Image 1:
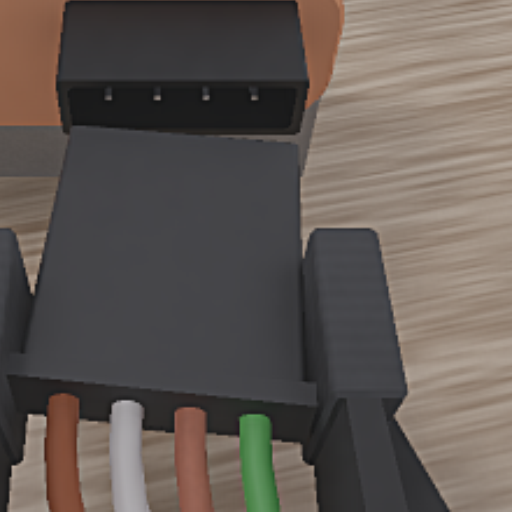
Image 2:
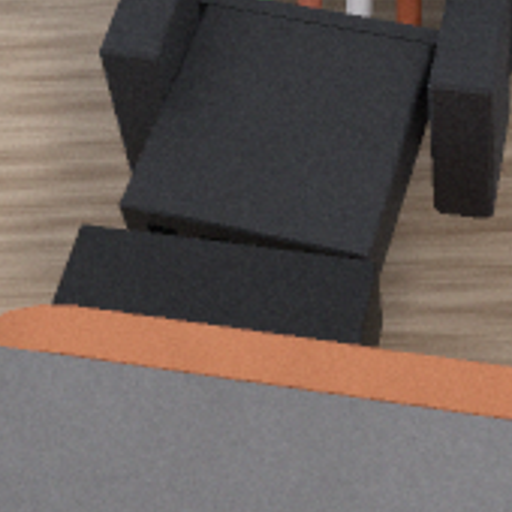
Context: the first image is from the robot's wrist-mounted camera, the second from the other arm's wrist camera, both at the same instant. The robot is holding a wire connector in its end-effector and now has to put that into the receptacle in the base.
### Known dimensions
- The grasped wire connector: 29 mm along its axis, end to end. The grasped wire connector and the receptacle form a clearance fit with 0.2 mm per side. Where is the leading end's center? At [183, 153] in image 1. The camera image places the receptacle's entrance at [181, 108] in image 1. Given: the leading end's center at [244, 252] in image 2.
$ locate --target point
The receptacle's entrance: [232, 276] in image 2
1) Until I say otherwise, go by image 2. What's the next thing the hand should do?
Swing the wire connector's tail end 4° left and 6° away from the camera, pivoting on its leading end. Shift the wire connector 0.6 mm left and 2.6 mm towards the camera. Then guide it straight in.

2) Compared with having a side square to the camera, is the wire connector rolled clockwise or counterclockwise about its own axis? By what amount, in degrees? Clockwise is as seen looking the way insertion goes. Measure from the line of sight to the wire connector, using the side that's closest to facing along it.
18° clockwise
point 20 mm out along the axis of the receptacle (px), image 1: [184, 268]
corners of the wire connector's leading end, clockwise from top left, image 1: [70, 122], [299, 141], [292, 183], [74, 165]
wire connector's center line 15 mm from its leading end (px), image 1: [172, 270]
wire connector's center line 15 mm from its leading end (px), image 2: [289, 134]
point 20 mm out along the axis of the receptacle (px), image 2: [276, 120]
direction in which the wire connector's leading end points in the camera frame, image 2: [-0.29, 0.74, -0.61]
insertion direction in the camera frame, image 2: [-0.20, 0.70, -0.69]
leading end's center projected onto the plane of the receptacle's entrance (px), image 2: [234, 290]
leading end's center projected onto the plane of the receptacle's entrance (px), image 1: [182, 120]
